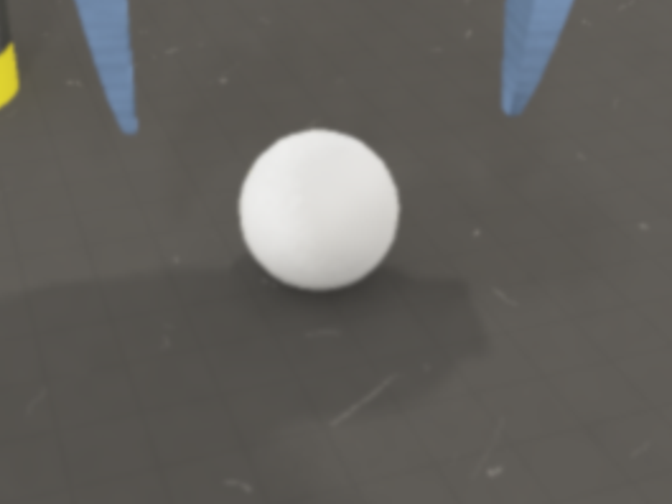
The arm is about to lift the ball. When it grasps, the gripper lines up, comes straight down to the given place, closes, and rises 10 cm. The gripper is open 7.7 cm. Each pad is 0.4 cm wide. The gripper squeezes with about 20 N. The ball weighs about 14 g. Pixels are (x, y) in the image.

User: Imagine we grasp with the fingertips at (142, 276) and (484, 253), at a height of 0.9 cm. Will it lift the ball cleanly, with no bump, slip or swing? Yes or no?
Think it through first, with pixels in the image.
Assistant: Way in: clear.
The fingers overlap it by 2.5 cm from their tips.
Width at the pads: 3.3 cm
Once gripped, the pads press on it about 20° from head-on.
Weight: about 14 g
Center of mass: (319, 210), 0.9 cm horizontally from the middle of where it's gripped
The pads can hold that.
Answer: Yes
